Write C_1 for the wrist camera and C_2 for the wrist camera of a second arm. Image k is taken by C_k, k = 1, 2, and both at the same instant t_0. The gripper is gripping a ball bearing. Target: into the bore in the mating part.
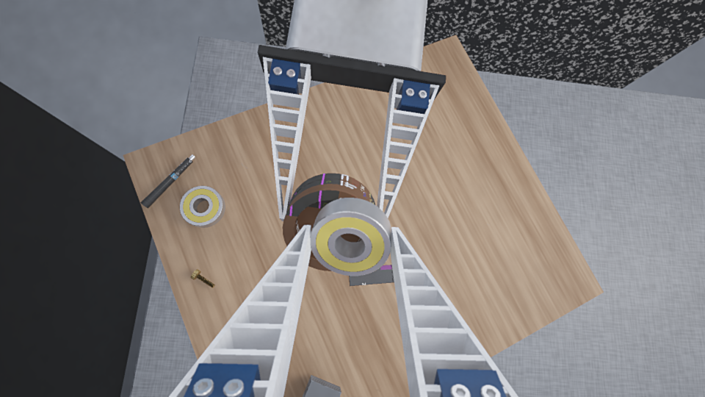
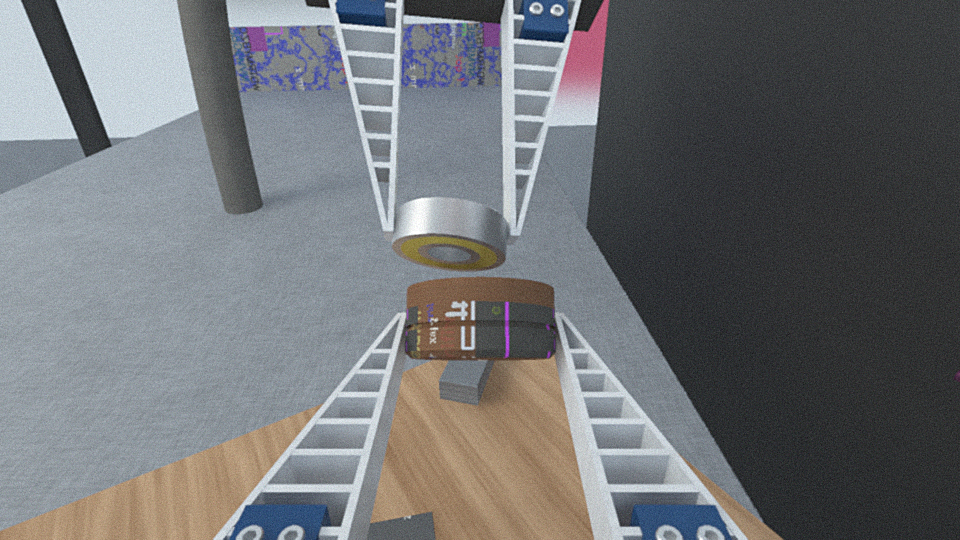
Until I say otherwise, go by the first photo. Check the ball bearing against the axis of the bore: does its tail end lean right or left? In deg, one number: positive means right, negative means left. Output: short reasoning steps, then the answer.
Leading end at (352, 230)
10 mm back along its center line: (350, 242)
If it were straight, that would be at (352, 241)
The difference has a component of 2.0 px left
At about 2.07 px/mm, that's 2.0 / 2.07 = 1.0 mm
Its tail end leans asin(1.0 / 10) = 6° that way, so its leading end points right
=> -6
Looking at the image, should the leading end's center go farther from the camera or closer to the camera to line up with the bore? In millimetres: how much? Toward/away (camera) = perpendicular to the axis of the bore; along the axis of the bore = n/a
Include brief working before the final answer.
The first photo: leading end at (352, 230), bore at (330, 233)
The second photo: leading end at (449, 254), bore at (480, 291)
Let g be the gap along the axis, d the offset away from the first photo's camera, and s the offset to the right in the first photo
s ≈ 11.6 mm
In the first photo it looks -2.5 mm out along the axis: 0.55 g + 0.84 d - 0.05 s = -2.5
In the second photo it looks 12.6 mm out along the axis: 0.99 g - 0.17 d + 0.01 s = 12.6
Solving: g = 11.0 mm, d = -9.5 mm
=> farther, 9.5 mm
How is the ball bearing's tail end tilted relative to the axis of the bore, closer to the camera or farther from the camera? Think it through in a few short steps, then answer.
Leading end at (352, 230)
10 mm back along its center line: (350, 242)
If it were straight, that would be at (352, 241)
The difference has a component of 1.3 px farther from the camera
At about 1.72 px/mm, that's 1.3 / 1.72 = 0.8 mm
Its tail end leans asin(0.8 / 10) = 5° that way, so its leading end points closer to the camera
=> farther
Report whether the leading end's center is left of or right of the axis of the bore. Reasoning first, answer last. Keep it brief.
Leading end at (352, 230), bore at (330, 233)
Gap along the axis ≈ 11.0 mm
Pushed straight in, it lands at (352, 219)
Its miss has a component of 21.4 px right
Scale that way ≈ 1.85 px/mm
Offset = 21.4 / 1.85 = 11.6 mm
=> right
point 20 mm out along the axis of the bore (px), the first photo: (327, 255)
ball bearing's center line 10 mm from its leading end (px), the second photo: (452, 227)
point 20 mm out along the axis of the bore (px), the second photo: (480, 237)
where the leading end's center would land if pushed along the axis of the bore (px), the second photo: (448, 285)
